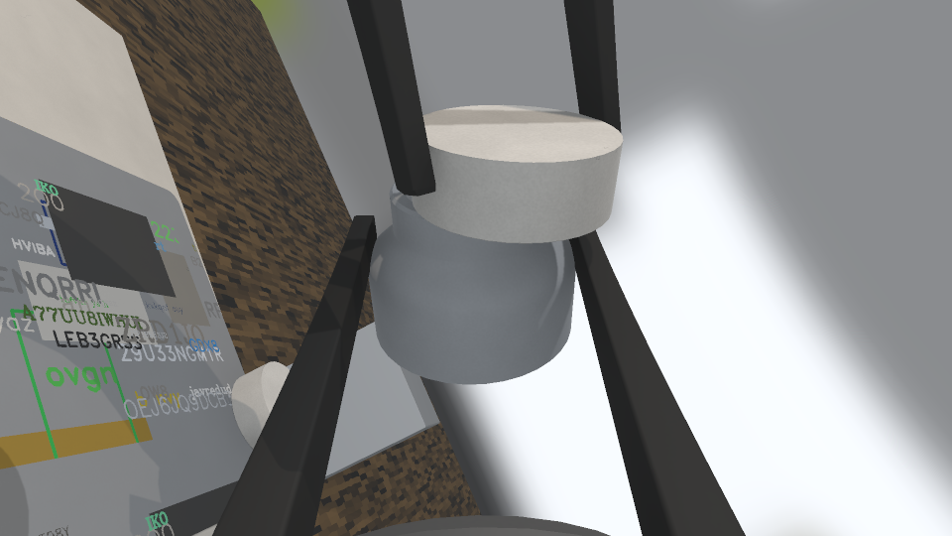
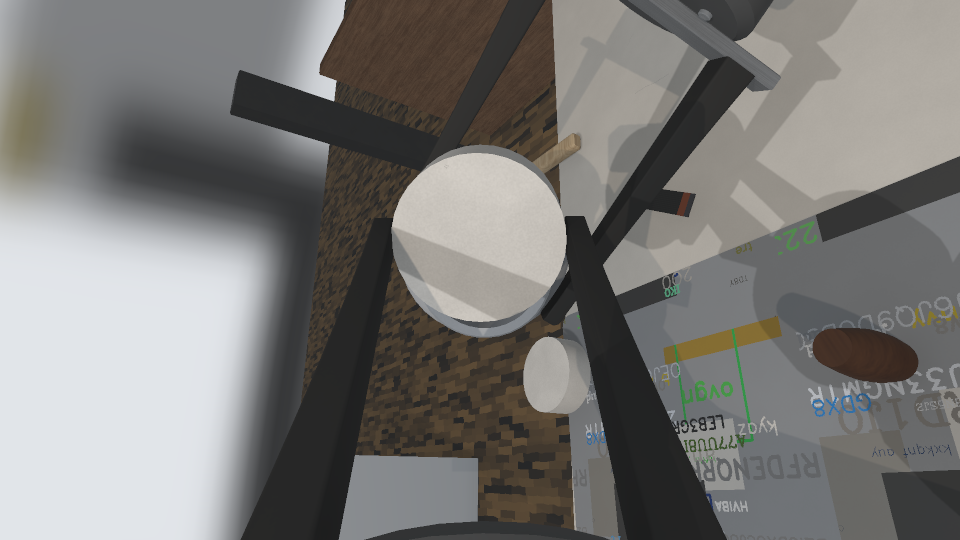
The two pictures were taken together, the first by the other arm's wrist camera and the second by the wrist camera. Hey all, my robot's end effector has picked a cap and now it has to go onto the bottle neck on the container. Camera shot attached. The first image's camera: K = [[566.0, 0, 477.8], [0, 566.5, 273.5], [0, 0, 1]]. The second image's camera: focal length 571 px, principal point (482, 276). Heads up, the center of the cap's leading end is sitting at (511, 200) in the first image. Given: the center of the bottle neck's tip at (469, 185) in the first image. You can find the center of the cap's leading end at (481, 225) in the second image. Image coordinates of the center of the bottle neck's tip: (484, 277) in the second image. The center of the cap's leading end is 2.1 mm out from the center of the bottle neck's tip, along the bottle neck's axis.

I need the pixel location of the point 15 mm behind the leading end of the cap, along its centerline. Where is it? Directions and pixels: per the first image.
(514, 150)

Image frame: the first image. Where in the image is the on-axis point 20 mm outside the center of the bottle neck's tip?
(468, 123)

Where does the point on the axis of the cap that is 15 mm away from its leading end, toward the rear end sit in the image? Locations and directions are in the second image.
(479, 236)

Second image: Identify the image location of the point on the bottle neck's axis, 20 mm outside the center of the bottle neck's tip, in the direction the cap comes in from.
(485, 296)

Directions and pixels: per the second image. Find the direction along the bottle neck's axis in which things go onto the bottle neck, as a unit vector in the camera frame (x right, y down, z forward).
[-0.01, -0.34, 0.94]

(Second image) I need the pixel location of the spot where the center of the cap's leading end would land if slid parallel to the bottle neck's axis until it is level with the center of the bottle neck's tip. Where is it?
(481, 224)

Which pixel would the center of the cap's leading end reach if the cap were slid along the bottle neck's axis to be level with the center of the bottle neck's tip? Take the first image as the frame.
(511, 206)

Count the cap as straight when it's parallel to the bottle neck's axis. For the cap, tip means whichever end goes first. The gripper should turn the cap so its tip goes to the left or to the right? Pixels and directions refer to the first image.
So the tip goes to the right.

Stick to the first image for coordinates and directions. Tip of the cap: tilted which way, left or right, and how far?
3° to the left

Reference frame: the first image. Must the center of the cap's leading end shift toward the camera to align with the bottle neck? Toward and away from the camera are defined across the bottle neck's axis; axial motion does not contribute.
No

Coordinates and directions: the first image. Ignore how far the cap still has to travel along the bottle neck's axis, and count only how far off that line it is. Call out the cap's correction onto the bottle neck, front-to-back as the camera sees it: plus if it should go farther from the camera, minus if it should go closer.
+17 mm

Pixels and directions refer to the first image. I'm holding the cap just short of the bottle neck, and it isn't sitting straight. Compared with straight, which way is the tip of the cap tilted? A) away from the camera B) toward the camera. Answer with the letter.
B

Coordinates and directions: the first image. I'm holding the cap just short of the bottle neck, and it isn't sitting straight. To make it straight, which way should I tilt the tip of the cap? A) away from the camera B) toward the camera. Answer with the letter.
A

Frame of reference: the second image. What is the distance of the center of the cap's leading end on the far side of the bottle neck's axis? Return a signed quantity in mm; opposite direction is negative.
-21

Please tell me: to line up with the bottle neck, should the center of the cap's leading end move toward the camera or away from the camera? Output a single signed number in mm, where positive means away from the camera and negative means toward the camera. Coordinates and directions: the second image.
21
